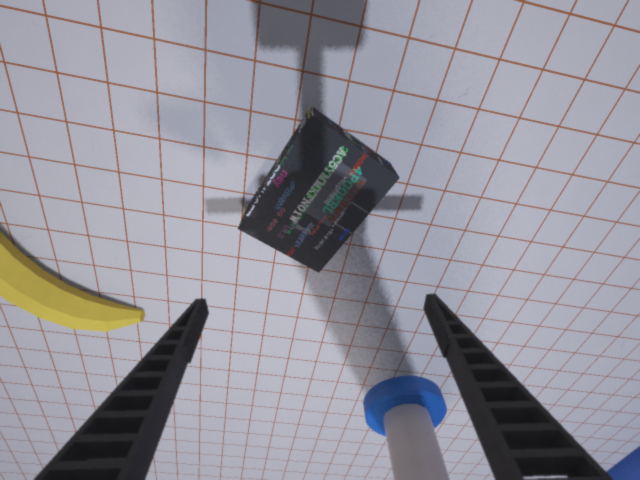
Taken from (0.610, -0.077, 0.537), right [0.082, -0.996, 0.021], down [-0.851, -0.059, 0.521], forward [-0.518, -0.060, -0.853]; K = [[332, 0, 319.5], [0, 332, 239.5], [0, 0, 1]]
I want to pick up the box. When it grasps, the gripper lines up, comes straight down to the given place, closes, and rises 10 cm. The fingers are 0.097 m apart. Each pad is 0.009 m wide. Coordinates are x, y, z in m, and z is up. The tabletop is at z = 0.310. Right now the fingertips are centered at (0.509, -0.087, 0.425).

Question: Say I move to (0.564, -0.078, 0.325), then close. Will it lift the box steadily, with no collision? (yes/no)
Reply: no
